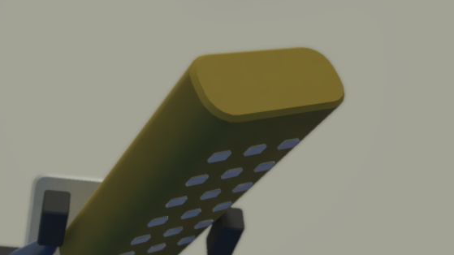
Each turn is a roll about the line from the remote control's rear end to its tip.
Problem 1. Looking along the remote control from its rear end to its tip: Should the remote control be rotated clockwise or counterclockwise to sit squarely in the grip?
Counterclockwise
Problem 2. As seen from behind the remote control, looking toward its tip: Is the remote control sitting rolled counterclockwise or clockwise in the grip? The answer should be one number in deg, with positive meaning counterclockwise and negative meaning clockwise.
-24
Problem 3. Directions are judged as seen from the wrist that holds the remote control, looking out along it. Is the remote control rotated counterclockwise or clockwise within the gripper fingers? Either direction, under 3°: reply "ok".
Clockwise
